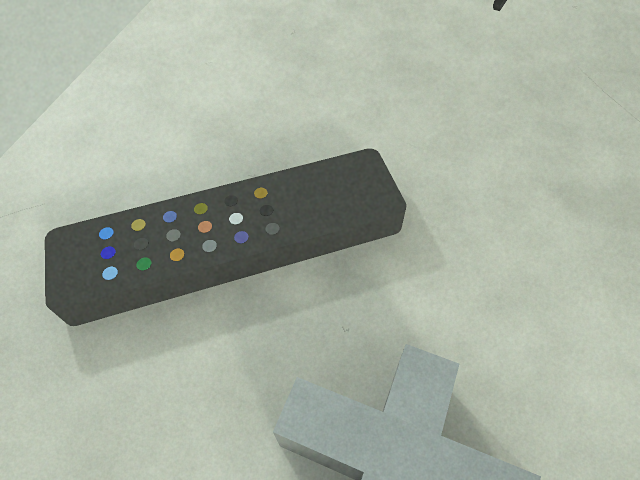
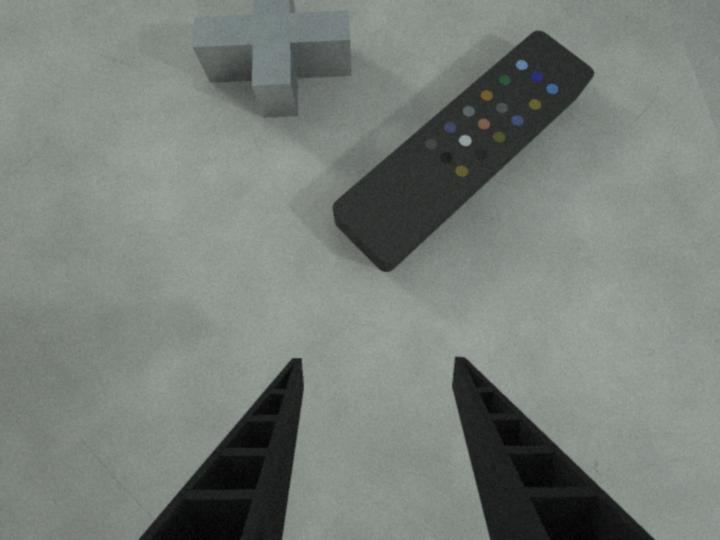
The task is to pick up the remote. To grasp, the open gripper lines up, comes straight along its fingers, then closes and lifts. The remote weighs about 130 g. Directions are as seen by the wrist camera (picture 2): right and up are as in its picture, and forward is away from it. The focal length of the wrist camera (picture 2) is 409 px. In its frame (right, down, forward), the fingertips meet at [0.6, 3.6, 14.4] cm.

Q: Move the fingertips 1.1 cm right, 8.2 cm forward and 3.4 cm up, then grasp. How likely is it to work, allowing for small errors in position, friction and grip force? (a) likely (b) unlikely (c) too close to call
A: b

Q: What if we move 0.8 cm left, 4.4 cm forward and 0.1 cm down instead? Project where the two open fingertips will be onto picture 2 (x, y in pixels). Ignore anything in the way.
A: [300, 351] and [414, 350]

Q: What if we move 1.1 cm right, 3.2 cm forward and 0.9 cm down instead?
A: [337, 375] and [460, 374]
